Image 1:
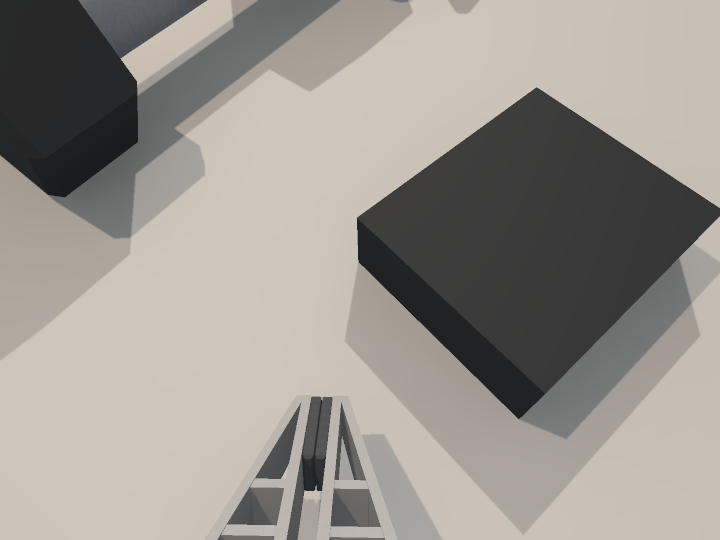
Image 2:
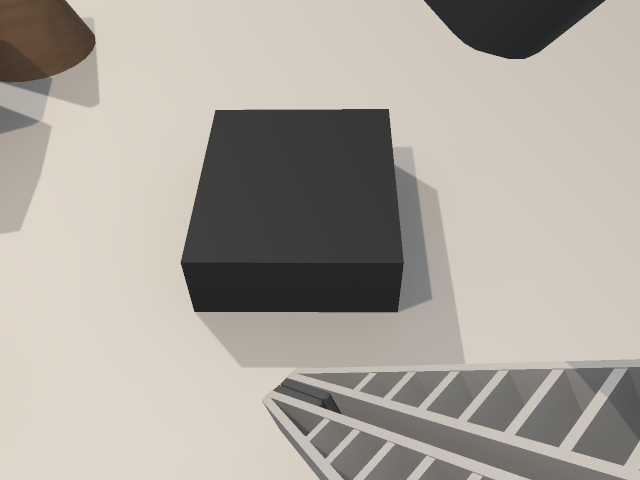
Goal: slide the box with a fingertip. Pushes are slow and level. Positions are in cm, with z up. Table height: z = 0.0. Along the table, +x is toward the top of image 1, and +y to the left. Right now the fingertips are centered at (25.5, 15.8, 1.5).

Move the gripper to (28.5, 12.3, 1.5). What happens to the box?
It slides along with almost no turn.
